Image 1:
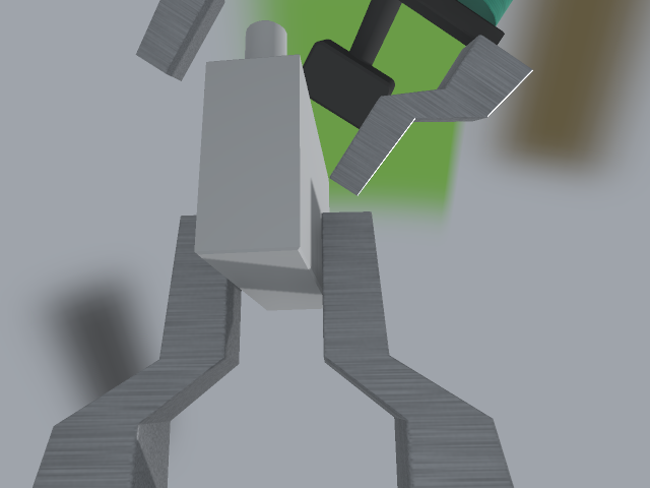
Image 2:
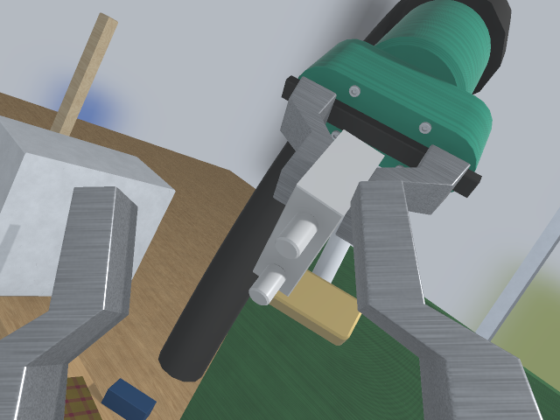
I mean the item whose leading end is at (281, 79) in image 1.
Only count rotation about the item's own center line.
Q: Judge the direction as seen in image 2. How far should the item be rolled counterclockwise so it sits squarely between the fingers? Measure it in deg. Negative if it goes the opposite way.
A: +5
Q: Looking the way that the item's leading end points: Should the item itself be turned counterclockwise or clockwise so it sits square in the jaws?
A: Clockwise
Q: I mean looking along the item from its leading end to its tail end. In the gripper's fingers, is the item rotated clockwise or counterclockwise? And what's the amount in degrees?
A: 5 degrees clockwise
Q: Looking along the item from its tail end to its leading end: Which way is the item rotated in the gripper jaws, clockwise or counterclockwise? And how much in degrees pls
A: 5 degrees counterclockwise
